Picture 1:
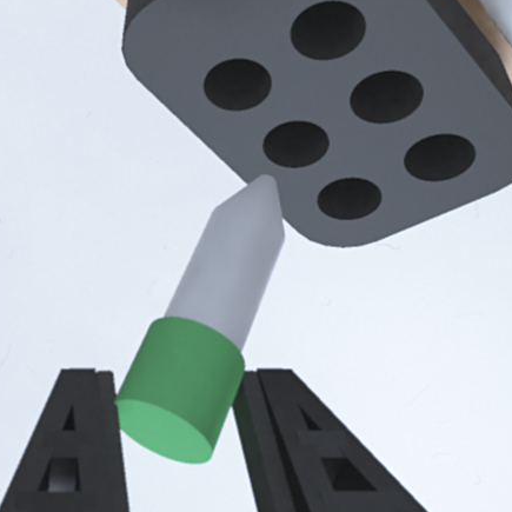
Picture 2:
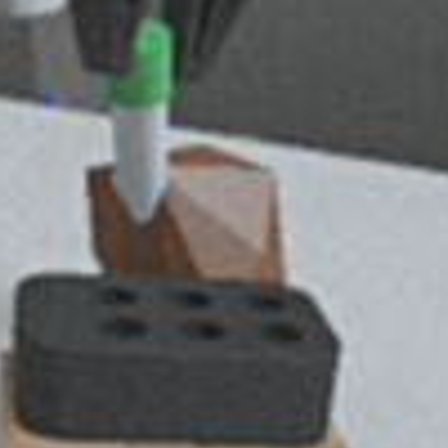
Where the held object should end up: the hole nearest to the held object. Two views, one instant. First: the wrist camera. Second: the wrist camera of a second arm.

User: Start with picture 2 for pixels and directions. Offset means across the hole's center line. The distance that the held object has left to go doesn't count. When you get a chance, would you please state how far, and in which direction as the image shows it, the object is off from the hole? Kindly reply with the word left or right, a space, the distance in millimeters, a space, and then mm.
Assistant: right 1.6 mm
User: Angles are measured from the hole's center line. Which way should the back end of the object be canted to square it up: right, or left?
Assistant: It should be canted right.
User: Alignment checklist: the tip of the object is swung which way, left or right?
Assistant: right
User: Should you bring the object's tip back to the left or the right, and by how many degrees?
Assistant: The left, 6°
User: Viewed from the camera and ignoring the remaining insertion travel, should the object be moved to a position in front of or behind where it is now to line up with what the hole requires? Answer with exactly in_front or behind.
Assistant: in_front
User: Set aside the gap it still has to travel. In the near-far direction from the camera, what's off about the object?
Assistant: It's too far from the camera.
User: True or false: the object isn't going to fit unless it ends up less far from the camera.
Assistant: True
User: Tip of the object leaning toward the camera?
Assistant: No
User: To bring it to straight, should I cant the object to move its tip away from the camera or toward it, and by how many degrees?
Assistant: Tip toward the camera, 18°
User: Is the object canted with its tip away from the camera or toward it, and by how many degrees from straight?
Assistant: Tip away from the camera, 18°
